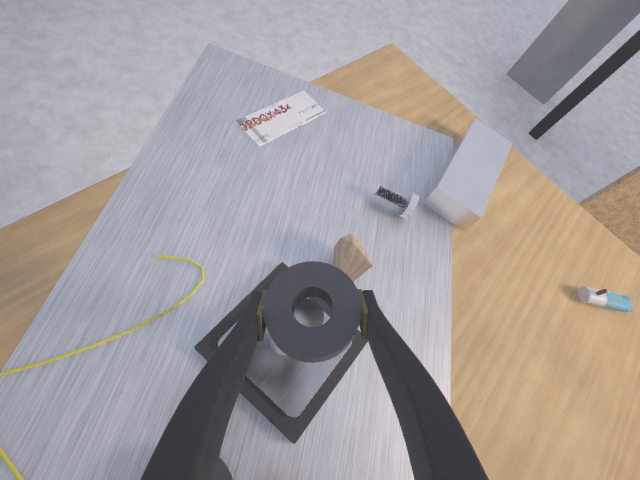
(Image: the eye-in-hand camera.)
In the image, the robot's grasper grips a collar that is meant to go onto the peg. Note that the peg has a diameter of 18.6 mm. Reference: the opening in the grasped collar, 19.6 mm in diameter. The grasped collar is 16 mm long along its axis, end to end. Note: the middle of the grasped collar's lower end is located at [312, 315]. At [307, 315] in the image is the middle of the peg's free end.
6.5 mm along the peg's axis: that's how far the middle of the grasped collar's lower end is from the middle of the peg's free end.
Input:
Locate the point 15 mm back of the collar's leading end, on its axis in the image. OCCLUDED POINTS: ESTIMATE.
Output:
[312, 306]

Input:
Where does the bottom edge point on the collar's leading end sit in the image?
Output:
[312, 362]

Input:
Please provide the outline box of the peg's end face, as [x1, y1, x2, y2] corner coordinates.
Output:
[289, 298, 323, 332]

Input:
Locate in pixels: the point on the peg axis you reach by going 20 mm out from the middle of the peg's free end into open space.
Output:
[317, 303]

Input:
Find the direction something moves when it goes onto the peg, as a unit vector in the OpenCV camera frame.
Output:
[-0.27, 0.45, 0.85]

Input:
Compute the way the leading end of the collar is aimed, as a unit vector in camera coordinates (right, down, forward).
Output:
[-0.01, 0.45, 0.89]

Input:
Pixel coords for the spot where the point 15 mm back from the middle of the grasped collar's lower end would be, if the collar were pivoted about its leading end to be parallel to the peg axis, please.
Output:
[320, 306]

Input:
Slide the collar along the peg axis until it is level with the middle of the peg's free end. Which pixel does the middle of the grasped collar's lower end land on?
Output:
[309, 318]

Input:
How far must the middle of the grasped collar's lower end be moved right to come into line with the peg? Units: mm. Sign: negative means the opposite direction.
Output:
-1.3

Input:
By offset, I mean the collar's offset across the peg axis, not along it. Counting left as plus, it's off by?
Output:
-1.3 mm

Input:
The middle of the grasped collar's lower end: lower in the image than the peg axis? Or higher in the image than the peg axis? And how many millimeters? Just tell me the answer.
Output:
Lower, 1.8 mm

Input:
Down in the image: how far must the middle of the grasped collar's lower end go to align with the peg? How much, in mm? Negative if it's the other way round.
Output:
-1.8

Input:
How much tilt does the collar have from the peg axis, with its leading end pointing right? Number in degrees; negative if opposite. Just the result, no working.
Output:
15
